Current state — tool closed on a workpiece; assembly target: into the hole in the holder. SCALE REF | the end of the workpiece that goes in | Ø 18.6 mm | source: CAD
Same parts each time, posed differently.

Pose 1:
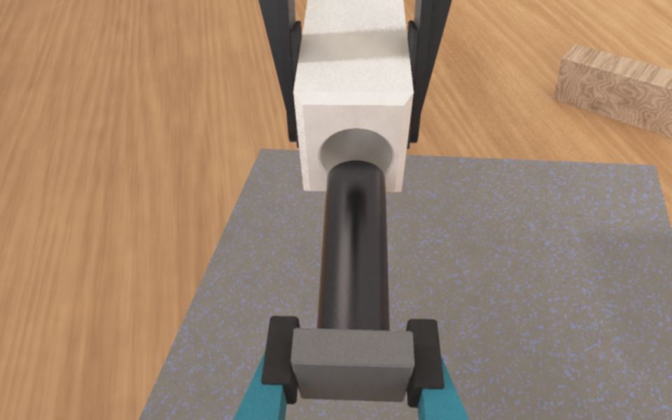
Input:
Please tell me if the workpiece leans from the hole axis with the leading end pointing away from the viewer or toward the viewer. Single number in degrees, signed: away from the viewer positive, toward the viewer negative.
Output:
-3.6
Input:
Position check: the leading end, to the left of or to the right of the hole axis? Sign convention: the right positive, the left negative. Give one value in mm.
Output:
0.1
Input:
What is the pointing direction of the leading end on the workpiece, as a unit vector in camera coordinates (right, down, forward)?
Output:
[0.04, -0.80, 0.60]
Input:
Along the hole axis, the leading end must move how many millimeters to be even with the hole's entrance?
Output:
3.0 mm

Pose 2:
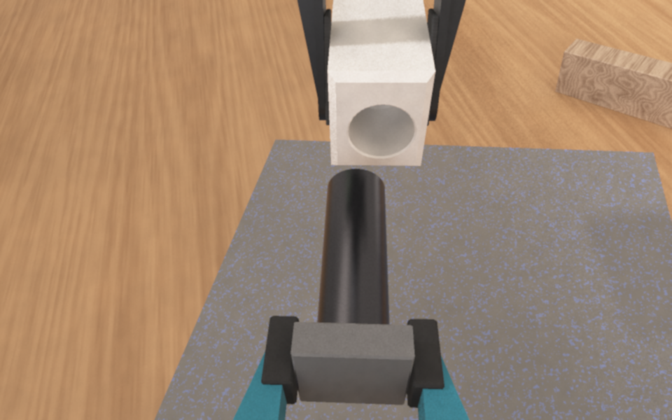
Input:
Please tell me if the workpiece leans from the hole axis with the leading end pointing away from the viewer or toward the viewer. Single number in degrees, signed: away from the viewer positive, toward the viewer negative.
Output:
1.3
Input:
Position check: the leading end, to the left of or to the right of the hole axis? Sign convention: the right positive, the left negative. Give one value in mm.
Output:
-8.7
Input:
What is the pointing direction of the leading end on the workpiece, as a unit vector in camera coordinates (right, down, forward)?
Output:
[0.04, -0.74, 0.67]
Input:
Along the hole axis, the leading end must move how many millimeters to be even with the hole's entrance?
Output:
21.0 mm

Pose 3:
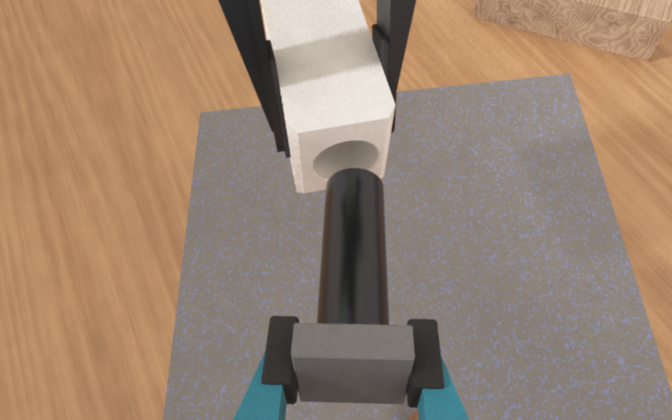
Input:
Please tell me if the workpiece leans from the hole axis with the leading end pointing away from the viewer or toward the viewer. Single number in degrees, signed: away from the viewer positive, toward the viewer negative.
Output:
15.4
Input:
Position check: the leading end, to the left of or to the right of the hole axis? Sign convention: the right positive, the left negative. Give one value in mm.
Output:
0.5
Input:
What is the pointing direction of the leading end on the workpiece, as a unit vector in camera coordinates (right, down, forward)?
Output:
[0.03, -0.75, 0.67]
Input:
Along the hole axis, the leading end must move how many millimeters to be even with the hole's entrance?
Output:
12.5 mm

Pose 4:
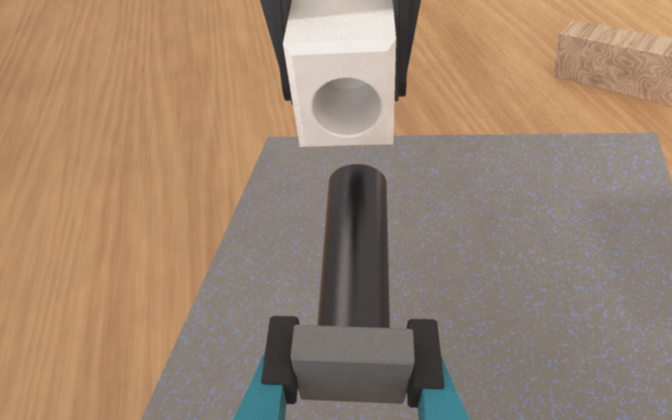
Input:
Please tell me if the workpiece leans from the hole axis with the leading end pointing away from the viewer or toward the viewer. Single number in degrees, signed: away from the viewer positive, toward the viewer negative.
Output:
-2.4
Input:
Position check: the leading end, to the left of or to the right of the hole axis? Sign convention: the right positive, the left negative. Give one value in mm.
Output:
4.0
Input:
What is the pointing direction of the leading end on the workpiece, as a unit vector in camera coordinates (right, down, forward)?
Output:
[0.05, -0.77, 0.63]
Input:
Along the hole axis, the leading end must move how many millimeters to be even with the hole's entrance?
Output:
20.2 mm

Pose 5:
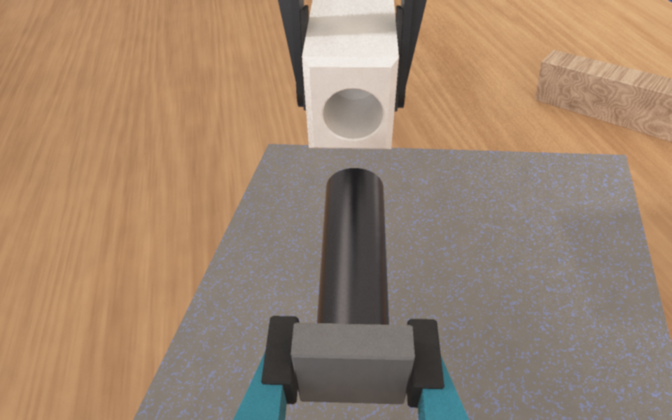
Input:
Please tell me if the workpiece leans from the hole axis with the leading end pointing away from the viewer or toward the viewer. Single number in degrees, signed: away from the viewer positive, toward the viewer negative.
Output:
-2.0
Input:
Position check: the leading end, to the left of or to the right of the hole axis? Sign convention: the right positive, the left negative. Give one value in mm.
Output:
1.4
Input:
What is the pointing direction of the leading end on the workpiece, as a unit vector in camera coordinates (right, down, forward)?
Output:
[0.03, -0.75, 0.67]
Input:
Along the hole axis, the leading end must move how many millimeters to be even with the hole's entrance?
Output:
38.0 mm

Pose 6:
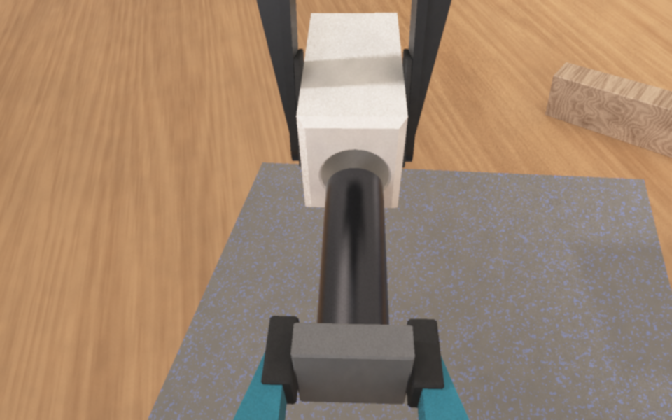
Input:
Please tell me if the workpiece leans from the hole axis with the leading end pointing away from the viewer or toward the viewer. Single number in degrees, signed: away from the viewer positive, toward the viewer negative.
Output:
0.0
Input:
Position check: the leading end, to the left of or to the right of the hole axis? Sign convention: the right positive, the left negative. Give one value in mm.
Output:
0.0
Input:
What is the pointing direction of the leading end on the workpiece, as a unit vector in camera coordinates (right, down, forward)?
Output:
[0.03, -0.75, 0.67]
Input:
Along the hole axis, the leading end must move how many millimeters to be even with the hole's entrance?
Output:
5.6 mm

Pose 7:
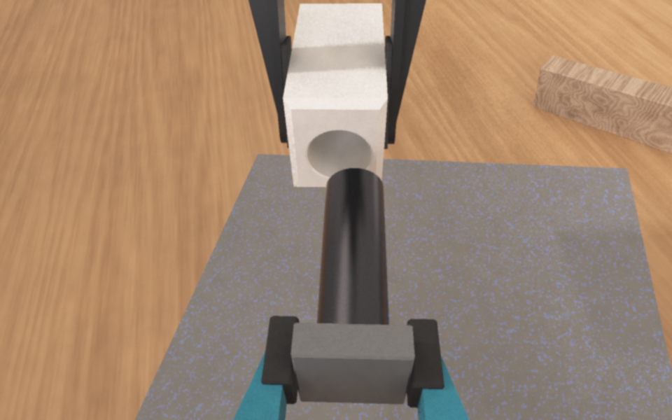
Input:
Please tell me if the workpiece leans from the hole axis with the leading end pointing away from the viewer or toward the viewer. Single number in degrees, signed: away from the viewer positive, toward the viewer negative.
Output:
0.0
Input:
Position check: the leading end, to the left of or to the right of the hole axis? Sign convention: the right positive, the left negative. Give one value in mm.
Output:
5.4
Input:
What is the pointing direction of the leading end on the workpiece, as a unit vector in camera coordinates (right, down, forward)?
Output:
[0.03, -0.75, 0.67]
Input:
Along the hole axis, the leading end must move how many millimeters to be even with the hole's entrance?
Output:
17.3 mm

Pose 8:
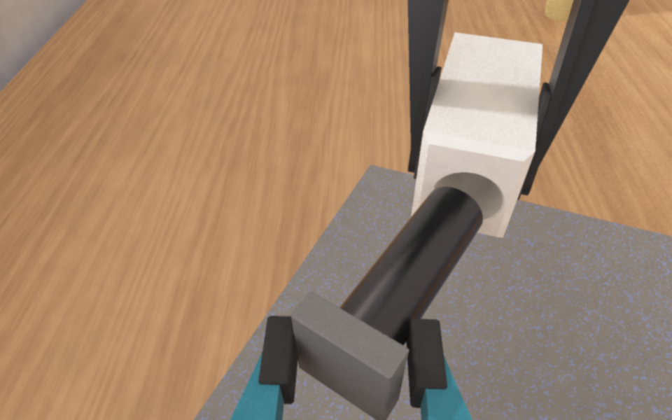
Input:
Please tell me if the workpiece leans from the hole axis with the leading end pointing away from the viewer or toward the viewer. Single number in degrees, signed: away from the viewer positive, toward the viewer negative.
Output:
1.3
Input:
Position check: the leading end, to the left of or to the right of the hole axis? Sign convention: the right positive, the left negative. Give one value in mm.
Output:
-3.1
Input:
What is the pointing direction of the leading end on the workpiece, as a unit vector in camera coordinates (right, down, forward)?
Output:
[0.57, -0.60, 0.56]
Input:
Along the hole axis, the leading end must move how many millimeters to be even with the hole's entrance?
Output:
11.7 mm
